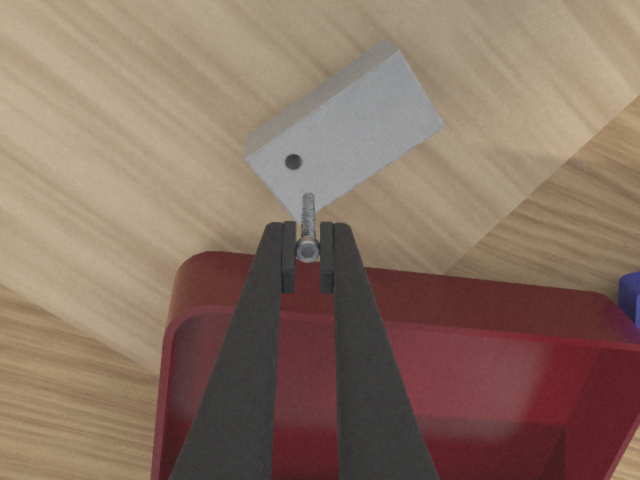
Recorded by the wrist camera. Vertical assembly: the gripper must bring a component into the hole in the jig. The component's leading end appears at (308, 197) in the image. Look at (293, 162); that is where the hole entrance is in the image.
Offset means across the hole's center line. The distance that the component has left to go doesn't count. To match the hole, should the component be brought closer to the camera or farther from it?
Farther
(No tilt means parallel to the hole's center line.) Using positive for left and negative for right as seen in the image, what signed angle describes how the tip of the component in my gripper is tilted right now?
-6°
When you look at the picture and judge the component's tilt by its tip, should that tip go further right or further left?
The tip should go further left.
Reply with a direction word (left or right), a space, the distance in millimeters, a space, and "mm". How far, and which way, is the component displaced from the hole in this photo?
right 2 mm
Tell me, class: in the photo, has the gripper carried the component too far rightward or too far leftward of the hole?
It has carried it too far rightward.
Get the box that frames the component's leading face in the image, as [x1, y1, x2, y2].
[302, 191, 315, 203]
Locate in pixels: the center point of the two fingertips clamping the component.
(308, 232)
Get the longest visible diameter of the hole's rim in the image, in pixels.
17 px
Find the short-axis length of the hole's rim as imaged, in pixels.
16 px
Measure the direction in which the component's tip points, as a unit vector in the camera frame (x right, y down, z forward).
[-0.01, -0.47, 0.88]
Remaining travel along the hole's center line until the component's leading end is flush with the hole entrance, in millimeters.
31 mm
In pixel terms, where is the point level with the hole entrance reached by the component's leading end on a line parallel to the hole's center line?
(297, 150)
